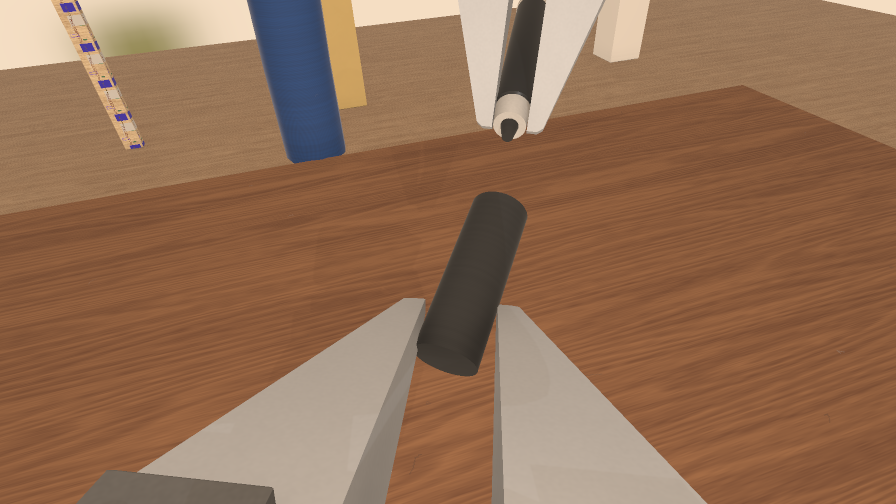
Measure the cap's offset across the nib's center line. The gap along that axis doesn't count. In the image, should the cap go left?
Yes
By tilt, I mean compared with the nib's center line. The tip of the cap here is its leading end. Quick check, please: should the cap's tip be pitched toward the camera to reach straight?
No
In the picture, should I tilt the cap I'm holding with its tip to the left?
Yes
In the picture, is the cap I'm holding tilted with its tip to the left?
No
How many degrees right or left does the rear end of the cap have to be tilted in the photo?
7° right.
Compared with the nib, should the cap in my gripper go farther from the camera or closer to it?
It should go farther from the camera.
